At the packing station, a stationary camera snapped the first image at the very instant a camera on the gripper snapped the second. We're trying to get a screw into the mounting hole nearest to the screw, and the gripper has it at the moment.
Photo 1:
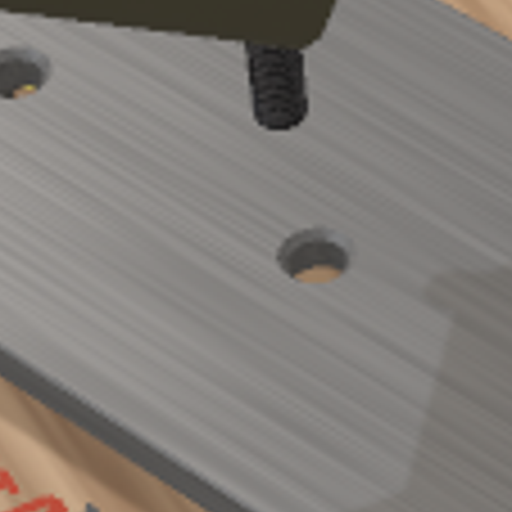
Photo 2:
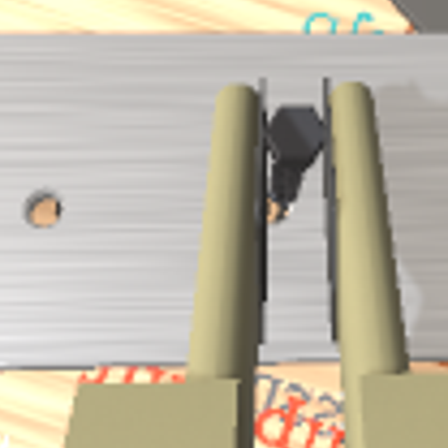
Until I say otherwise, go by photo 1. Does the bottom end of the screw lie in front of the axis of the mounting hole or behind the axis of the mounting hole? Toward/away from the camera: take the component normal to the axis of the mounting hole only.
in front
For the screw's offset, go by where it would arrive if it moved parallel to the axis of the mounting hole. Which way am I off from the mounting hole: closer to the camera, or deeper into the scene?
Closer to the camera.
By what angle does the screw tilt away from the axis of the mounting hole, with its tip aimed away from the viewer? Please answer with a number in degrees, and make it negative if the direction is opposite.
3
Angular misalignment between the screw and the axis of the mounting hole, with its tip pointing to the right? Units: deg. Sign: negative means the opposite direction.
1
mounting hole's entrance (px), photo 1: (316, 255)
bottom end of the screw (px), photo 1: (280, 112)
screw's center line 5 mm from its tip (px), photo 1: (277, 79)
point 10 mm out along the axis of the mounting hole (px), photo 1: (310, 189)
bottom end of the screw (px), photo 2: (283, 191)
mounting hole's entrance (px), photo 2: (273, 205)
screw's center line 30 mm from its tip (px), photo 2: (293, 147)
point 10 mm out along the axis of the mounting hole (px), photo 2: (273, 191)
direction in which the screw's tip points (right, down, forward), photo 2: [-0.12, 0.37, 0.92]
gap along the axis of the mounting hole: 26.2 mm
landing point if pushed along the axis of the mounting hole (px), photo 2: (281, 228)
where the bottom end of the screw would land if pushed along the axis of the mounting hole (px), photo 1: (297, 287)
